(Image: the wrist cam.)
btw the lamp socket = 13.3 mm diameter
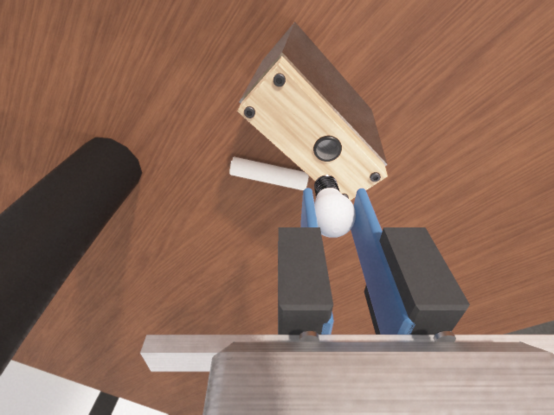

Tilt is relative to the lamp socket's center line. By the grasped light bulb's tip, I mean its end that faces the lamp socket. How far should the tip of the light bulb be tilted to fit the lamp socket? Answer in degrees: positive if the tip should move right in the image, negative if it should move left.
+7.3°
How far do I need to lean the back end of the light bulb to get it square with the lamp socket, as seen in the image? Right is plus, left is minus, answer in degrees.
-7.3°
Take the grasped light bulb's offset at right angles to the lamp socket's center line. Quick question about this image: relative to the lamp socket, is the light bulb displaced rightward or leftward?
It's displaced leftward.
